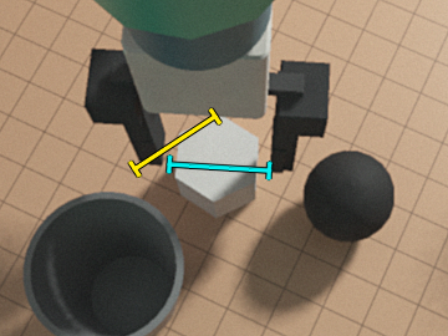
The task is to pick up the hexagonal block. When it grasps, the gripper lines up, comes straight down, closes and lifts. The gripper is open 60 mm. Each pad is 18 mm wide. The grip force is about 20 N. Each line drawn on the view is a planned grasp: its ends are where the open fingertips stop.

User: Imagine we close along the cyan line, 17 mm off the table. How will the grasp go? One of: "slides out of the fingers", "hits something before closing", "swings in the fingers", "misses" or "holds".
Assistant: holds
